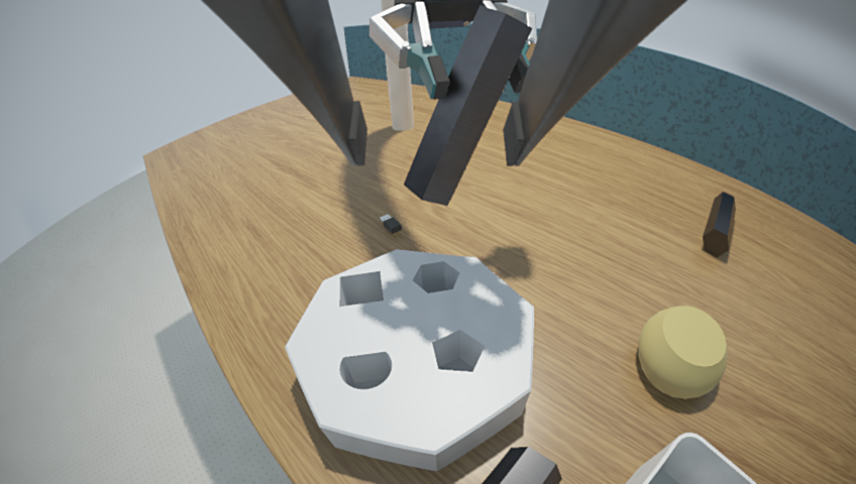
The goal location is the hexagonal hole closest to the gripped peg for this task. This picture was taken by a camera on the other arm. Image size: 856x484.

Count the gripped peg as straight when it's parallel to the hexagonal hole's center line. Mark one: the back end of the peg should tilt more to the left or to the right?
left
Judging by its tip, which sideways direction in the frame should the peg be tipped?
Right
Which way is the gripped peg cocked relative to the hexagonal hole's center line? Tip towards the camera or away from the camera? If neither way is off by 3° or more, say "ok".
Towards
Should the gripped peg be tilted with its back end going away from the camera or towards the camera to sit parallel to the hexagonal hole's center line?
Towards
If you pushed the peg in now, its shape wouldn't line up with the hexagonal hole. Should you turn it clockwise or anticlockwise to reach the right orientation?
Turn it clockwise.
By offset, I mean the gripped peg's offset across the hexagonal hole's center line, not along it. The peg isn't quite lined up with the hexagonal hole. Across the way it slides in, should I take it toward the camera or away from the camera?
toward
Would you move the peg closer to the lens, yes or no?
Yes
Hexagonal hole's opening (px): (436, 276)
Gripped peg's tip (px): (428, 190)
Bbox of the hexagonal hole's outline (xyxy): [413, 261, 459, 292]
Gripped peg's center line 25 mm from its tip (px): (441, 161)
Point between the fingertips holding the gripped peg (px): (484, 87)
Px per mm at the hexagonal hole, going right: 1.2
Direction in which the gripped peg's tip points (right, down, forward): [-0.37, 0.78, 0.50]
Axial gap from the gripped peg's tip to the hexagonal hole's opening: 77.7 mm
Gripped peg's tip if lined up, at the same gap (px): (432, 198)
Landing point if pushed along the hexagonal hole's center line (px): (433, 268)
